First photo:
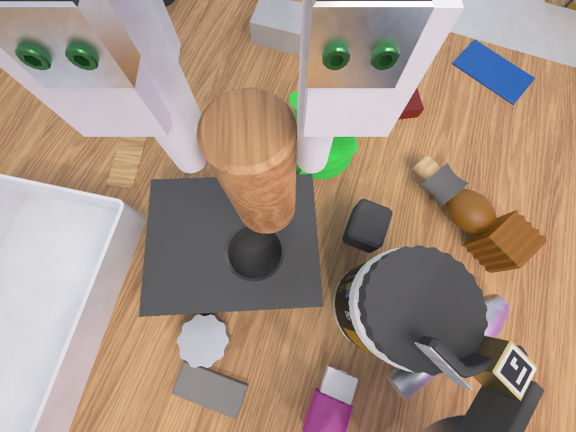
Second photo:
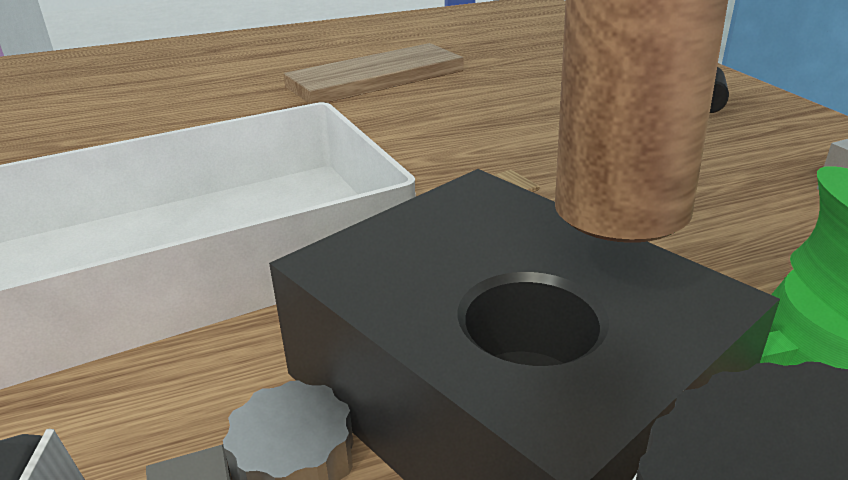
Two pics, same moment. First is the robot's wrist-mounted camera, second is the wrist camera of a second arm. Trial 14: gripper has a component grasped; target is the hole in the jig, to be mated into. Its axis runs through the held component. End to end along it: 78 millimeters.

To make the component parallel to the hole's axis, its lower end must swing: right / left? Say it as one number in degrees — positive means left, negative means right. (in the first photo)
3

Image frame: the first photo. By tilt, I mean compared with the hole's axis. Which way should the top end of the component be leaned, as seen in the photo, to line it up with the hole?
Right

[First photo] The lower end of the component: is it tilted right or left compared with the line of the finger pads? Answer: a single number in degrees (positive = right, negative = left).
1

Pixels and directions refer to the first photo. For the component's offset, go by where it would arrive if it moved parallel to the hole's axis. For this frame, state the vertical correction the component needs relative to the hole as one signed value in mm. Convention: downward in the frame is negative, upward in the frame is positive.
-20 mm

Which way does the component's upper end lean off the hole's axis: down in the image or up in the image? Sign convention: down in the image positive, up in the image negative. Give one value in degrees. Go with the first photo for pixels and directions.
0
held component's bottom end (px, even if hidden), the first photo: [267, 207]
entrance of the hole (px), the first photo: [254, 250]
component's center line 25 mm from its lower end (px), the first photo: [262, 190]
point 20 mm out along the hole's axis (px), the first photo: [251, 244]
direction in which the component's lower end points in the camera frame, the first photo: [0.02, 0.30, 0.96]
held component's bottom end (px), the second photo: [621, 213]
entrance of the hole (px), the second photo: [532, 314]
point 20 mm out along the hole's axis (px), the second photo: [537, 248]
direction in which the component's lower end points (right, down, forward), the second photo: [0.05, 0.87, 0.50]
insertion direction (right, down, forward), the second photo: [0.02, 0.85, 0.53]
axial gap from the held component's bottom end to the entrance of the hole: 25 mm
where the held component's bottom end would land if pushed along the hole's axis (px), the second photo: [608, 298]
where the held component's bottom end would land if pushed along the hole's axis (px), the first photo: [268, 219]
